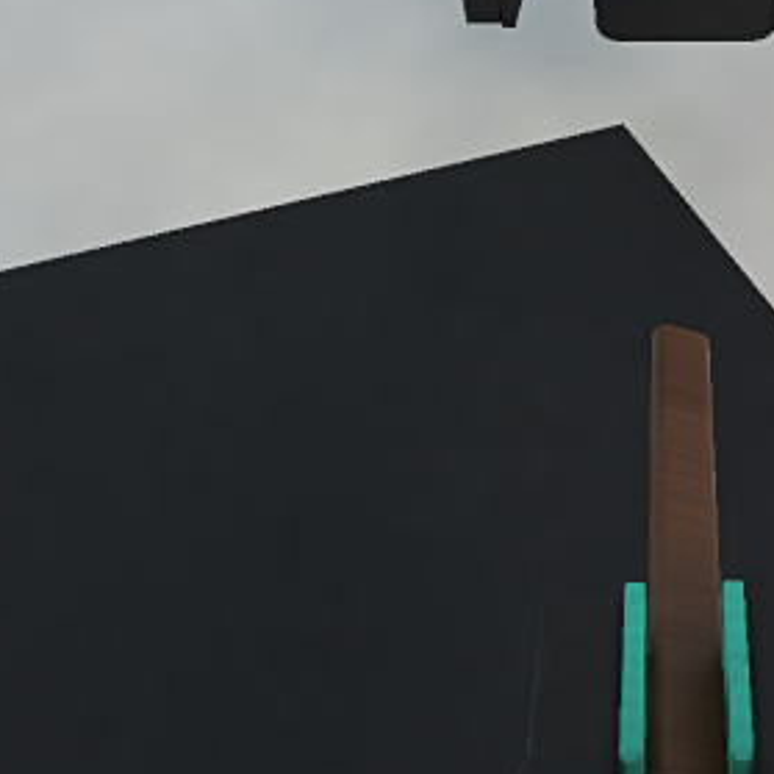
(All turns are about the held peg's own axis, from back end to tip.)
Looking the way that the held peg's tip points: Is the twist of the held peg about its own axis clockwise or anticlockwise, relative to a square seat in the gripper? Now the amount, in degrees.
Clockwise, 19°
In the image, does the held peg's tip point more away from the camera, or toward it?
Away
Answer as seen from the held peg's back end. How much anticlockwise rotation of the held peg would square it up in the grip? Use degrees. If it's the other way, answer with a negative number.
19
